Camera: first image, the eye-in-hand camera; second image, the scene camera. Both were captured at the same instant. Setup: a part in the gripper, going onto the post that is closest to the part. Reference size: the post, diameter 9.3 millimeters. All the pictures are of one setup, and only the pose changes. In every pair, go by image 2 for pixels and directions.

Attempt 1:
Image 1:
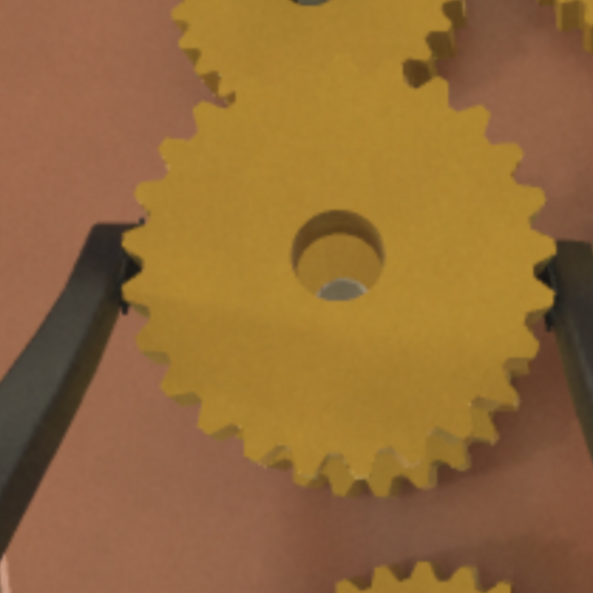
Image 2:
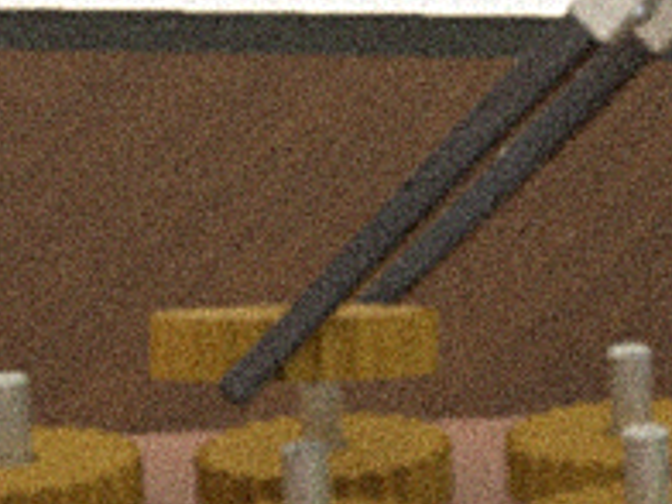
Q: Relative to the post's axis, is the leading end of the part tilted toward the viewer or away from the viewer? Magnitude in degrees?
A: 10° toward

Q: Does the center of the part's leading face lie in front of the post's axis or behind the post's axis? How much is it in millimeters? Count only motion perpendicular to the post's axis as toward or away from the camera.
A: 2.7 mm behind
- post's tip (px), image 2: [303, 445]
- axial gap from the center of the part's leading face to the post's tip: 14.3 mm

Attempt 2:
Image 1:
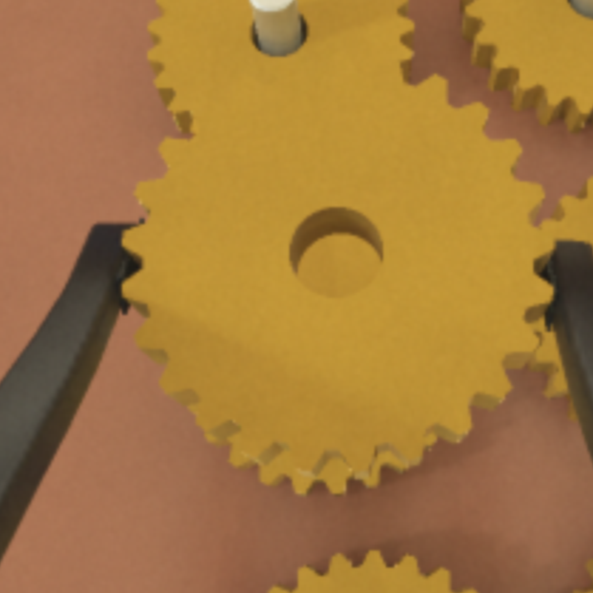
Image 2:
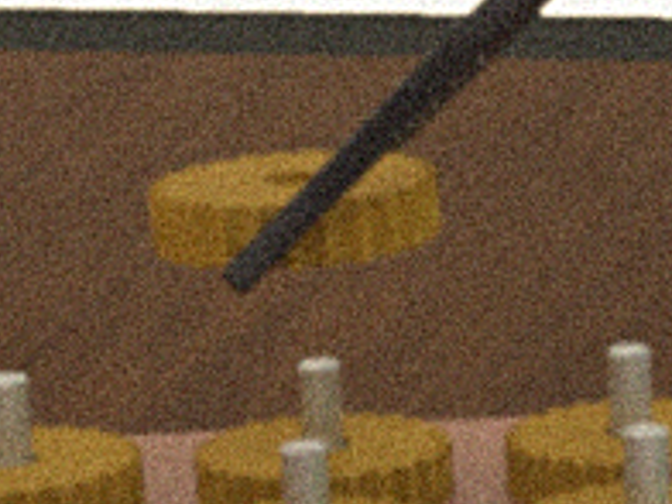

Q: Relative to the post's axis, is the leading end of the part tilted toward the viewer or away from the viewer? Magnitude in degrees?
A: 1° away

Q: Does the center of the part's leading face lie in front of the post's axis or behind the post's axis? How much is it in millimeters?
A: 5.1 mm behind
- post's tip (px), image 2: [303, 445]
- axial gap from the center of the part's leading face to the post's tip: 41.3 mm

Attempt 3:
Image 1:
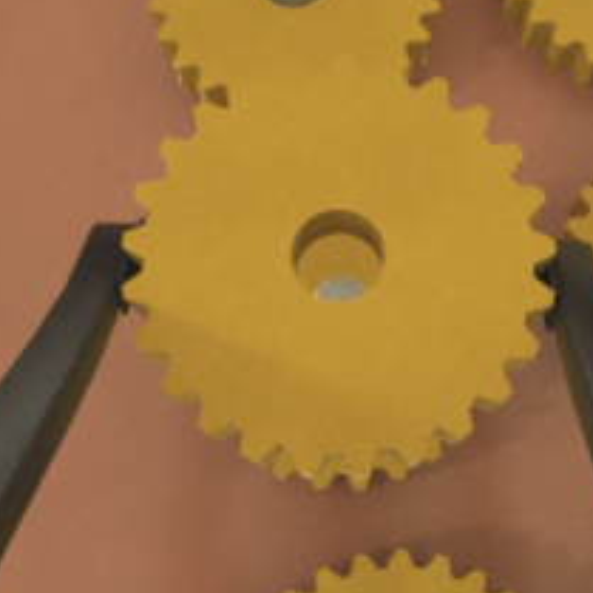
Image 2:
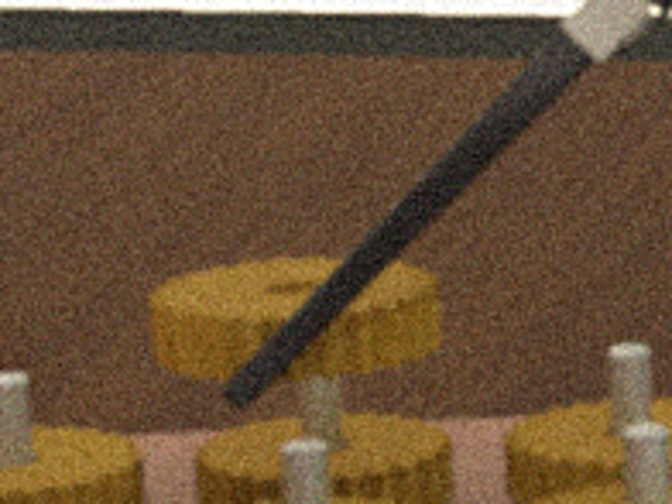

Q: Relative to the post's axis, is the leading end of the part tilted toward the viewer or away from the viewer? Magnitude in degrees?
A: 0°

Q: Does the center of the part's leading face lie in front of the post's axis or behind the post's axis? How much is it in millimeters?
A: 0.0 mm
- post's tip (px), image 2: [303, 445]
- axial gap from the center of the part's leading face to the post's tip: 20.2 mm

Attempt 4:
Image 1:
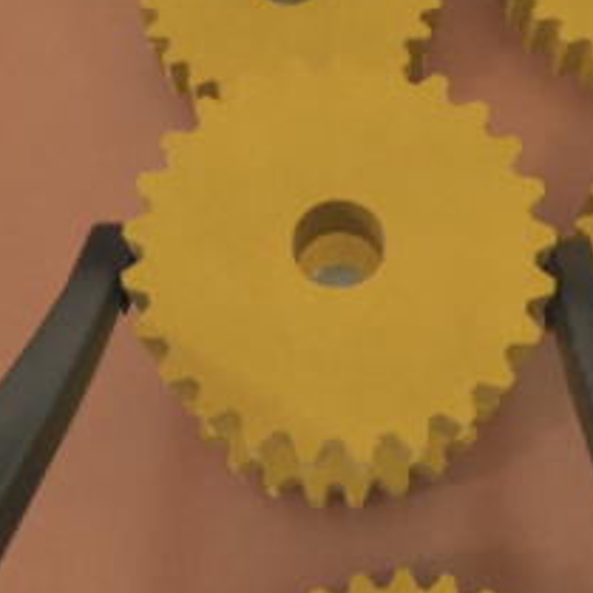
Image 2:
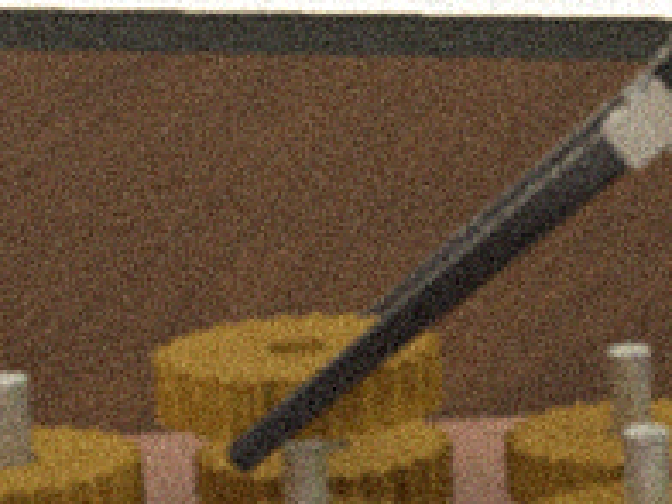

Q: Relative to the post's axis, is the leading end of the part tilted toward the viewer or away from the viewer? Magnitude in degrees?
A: 0°

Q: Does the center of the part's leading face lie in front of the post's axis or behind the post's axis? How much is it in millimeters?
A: 0.4 mm behind
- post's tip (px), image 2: [303, 445]
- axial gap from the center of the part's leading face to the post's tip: 7.9 mm
